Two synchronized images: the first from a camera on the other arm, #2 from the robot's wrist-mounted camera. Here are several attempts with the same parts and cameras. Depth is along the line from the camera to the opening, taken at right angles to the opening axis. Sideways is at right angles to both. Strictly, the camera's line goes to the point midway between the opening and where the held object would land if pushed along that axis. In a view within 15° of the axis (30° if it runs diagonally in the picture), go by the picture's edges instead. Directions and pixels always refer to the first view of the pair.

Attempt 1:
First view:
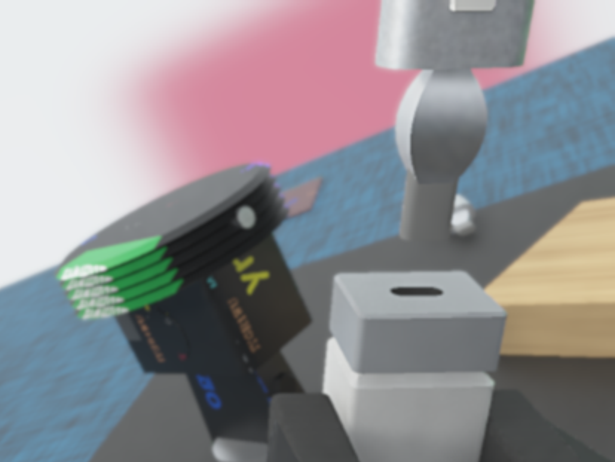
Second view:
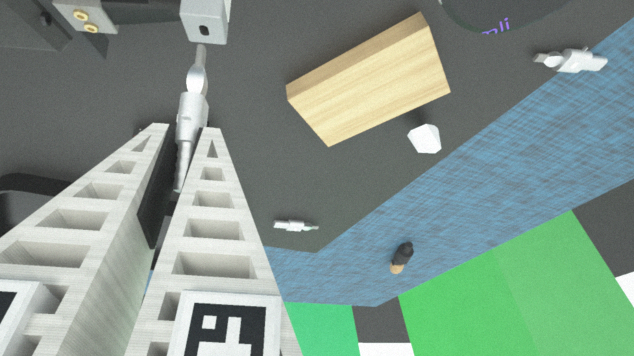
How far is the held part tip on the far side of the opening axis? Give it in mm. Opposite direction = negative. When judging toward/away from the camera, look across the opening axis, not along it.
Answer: 0

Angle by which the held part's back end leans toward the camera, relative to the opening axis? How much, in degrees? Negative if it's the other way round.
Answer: 0.0
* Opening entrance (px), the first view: (416, 291)

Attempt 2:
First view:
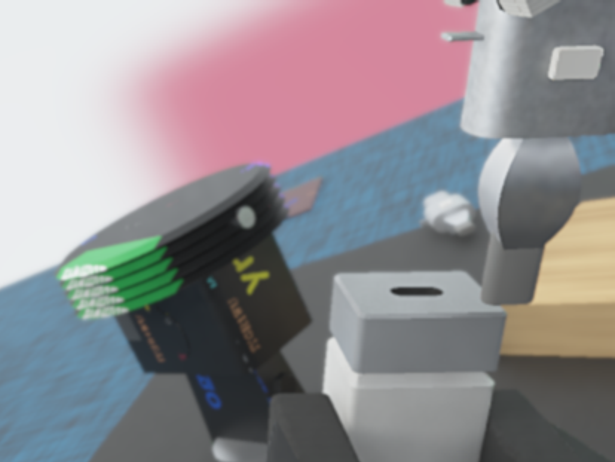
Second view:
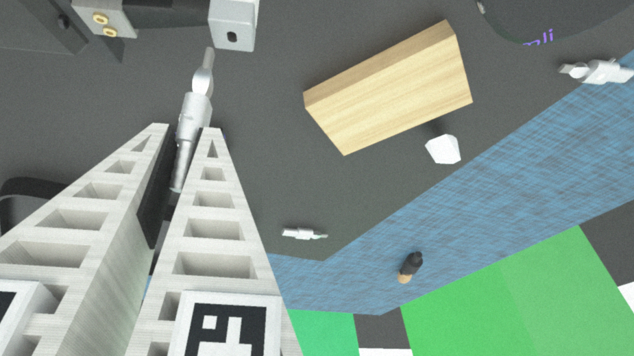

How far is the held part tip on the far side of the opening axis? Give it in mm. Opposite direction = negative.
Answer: -4

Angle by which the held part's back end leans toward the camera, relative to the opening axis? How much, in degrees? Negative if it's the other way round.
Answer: +4.0
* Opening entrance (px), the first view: (416, 291)
